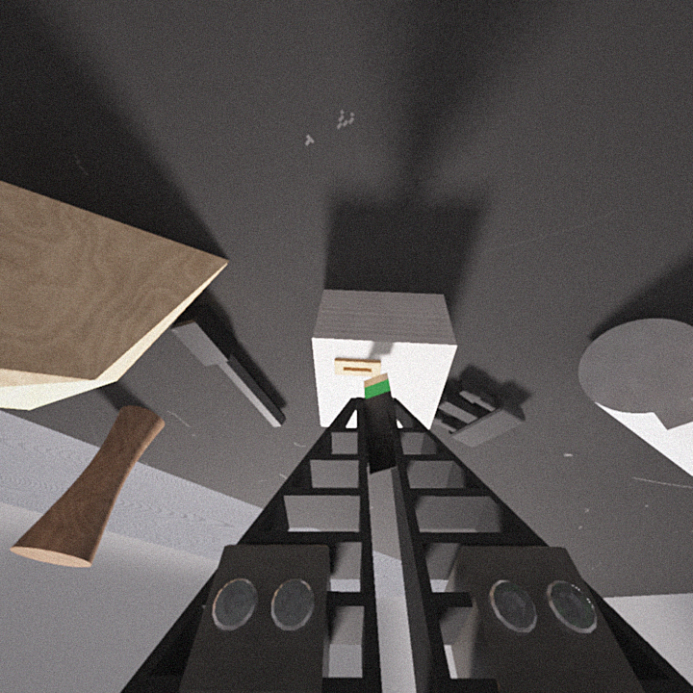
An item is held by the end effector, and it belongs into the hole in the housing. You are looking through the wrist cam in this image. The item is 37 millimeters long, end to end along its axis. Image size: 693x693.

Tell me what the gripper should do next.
Tilt the item's rear end 4 deg left and 15 deg to the far side, pivoting on its leading end. Roll it 25 deg clockwise, as seen from its rear end. Shift the item 6.1 mm left. Then slide it straight in.
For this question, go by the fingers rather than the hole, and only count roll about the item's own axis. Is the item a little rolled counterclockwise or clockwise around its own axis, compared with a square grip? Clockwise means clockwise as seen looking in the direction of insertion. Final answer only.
Counterclockwise
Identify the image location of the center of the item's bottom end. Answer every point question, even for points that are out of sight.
(375, 376)
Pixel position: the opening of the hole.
(357, 369)
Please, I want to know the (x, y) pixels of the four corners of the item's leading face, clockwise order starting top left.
(363, 380), (387, 371), (388, 373), (363, 381)
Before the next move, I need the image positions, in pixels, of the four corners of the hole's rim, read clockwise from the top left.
(343, 367), (371, 368), (371, 371), (343, 370)
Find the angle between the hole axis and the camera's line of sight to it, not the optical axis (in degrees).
48
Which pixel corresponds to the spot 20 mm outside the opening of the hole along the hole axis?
(353, 419)
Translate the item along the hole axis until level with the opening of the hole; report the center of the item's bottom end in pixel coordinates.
(375, 370)
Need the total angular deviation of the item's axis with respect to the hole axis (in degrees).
15
